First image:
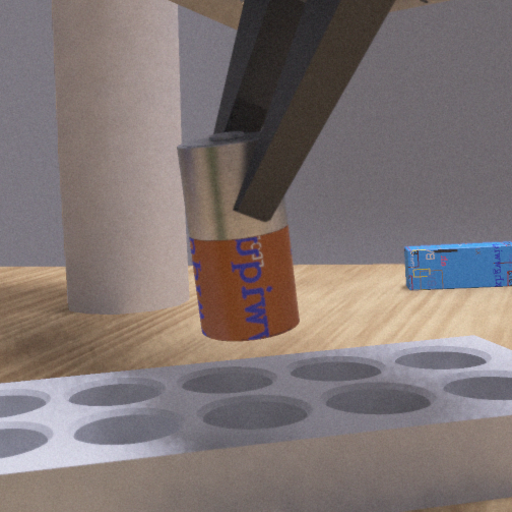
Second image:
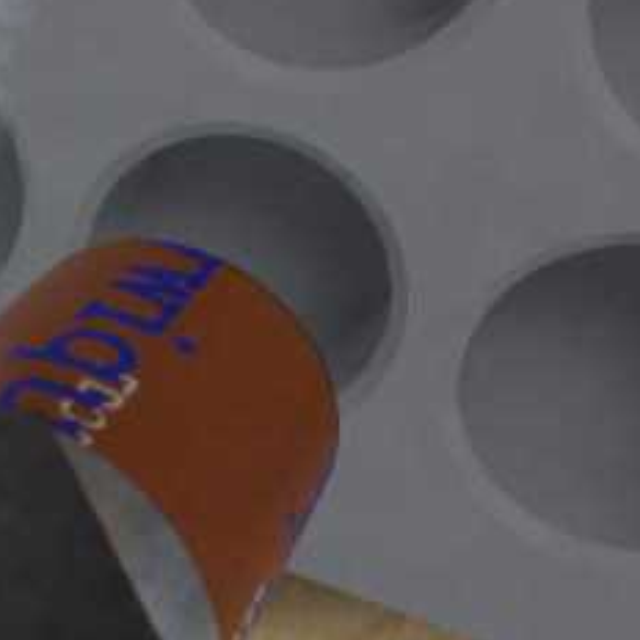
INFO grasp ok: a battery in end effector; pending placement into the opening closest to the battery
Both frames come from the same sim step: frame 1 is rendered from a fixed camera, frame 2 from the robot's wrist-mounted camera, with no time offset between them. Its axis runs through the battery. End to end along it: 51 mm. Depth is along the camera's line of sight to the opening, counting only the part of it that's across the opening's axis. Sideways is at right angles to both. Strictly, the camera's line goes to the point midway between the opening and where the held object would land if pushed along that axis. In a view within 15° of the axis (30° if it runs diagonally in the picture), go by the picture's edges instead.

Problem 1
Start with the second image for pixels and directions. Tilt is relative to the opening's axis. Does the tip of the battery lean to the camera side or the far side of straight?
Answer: It leans to the camera side, by 6°.
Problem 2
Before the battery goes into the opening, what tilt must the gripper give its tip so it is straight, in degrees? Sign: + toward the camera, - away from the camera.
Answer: -6°
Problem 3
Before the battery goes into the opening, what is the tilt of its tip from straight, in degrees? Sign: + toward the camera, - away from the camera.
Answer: +6°
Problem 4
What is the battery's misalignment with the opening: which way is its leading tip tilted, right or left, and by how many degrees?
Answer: Right, 3 degrees
